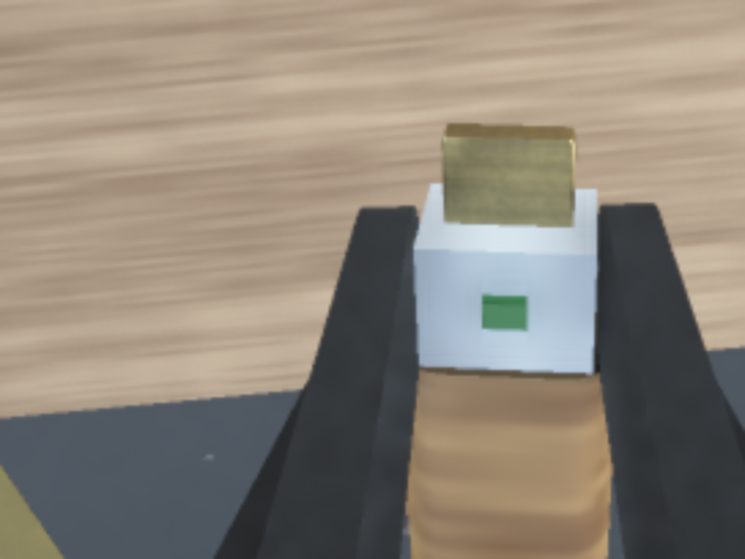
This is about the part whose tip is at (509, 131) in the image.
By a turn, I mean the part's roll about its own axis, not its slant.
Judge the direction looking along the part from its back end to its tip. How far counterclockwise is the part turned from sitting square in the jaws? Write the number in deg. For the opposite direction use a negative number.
4.9
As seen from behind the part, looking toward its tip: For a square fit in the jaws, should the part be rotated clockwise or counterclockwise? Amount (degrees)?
Clockwise, 4.9 degrees
